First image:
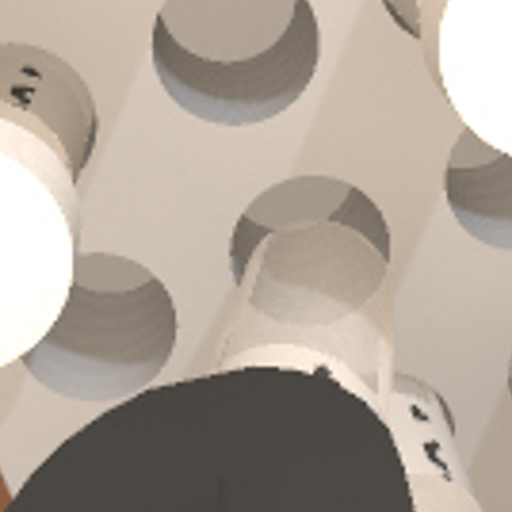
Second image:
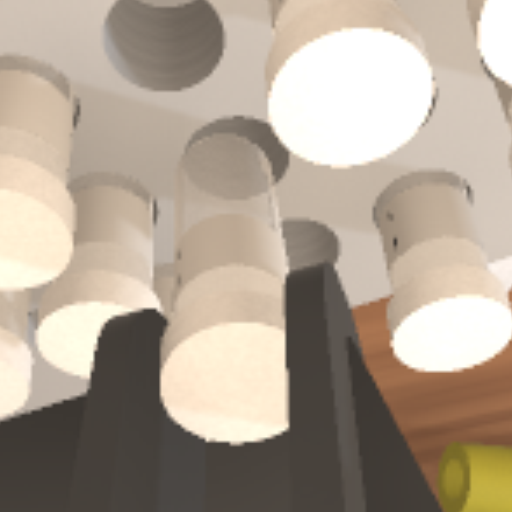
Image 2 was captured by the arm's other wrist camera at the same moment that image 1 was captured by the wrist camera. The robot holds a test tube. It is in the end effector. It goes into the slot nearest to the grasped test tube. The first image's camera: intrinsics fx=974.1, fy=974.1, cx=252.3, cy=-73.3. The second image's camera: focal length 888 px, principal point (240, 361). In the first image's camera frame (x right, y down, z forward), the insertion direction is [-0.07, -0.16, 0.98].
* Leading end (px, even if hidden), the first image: (319, 285)
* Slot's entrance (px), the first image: (310, 251)
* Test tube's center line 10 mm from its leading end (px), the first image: (307, 345)
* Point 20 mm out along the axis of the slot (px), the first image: (344, 384)
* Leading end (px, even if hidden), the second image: (223, 176)
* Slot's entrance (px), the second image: (236, 160)
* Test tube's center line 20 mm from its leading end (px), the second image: (229, 255)
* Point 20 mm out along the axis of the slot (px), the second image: (243, 264)
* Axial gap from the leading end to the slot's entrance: 0.0026 m
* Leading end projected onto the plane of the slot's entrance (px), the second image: (222, 164)
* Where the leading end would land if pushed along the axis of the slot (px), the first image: (316, 271)
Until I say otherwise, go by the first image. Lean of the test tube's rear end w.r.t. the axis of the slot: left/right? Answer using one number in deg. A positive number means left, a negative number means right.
12.5
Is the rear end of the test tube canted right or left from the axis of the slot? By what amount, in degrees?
Left, 12.5°
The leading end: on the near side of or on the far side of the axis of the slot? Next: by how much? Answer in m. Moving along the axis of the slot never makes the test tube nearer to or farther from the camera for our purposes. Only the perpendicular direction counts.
Far side, 0.0021 m
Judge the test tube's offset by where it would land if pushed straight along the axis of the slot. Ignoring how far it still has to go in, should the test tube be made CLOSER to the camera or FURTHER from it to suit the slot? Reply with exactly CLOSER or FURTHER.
CLOSER
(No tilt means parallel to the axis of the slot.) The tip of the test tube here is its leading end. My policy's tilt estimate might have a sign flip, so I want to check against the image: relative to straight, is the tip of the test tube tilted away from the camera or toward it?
The tip is tilted away from the camera.
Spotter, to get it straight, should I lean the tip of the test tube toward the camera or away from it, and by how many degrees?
Toward the camera, 4.9°
